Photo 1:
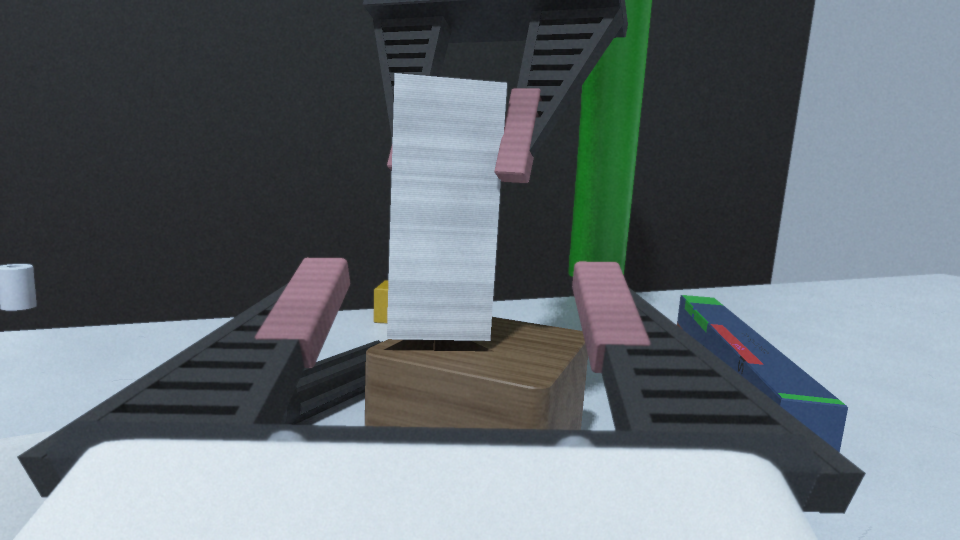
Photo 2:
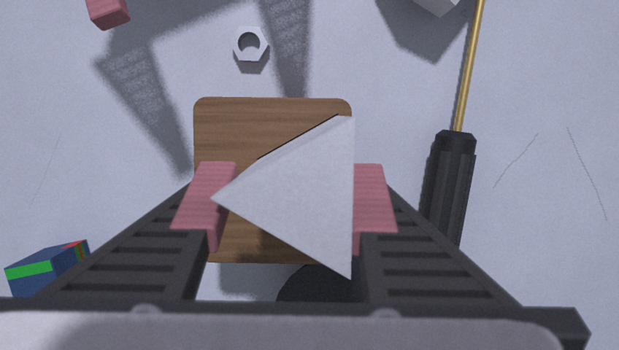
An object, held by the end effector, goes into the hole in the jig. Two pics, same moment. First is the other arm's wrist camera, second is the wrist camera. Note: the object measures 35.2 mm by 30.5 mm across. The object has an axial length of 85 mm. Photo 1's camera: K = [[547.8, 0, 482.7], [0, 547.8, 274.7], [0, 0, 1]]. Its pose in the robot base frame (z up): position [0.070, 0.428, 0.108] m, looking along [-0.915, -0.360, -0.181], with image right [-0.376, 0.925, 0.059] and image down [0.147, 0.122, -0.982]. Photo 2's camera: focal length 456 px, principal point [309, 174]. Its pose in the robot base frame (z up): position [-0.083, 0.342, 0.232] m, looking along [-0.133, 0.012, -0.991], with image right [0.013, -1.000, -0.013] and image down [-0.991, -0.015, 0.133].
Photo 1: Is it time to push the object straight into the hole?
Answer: Yes. It's lined up and straight, so guide it straight in.
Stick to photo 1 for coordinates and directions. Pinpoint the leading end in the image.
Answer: [437, 331]
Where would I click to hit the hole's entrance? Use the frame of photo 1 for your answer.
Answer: [437, 341]
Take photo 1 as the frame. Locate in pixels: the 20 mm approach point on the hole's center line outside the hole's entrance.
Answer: [440, 286]
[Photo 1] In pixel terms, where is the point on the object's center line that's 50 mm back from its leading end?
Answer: [444, 190]
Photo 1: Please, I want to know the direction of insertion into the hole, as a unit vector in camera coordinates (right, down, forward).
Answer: [-0.06, 0.98, 0.18]
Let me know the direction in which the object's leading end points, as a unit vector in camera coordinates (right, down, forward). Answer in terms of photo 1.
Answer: [-0.06, 0.98, 0.18]
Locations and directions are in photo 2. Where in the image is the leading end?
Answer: [310, 159]
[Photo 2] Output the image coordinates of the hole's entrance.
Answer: [310, 159]
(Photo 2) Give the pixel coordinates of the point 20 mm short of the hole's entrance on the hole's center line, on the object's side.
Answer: [309, 165]
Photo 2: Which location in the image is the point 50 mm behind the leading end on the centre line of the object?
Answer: [307, 176]
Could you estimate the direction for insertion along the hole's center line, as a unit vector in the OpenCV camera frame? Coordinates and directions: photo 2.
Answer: [0.01, -0.13, 0.99]
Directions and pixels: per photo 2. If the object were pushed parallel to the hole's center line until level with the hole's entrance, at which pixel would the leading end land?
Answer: [310, 158]
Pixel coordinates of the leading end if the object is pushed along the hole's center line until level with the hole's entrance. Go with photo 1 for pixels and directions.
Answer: [437, 341]
